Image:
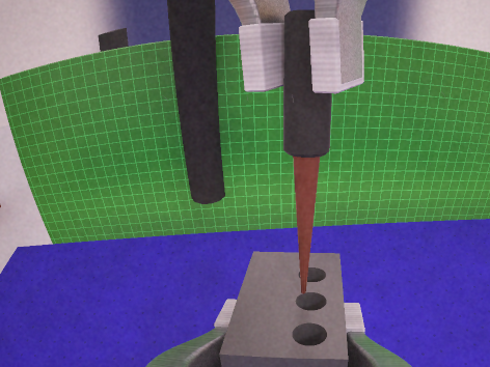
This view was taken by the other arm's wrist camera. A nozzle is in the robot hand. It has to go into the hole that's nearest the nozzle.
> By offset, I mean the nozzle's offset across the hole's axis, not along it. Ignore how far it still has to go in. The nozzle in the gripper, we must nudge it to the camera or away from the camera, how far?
To the camera, 3.6 mm.
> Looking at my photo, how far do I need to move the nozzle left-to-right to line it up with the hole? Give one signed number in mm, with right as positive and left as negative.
+2.5 mm
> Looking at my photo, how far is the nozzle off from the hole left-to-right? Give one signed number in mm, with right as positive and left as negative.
-2.5 mm
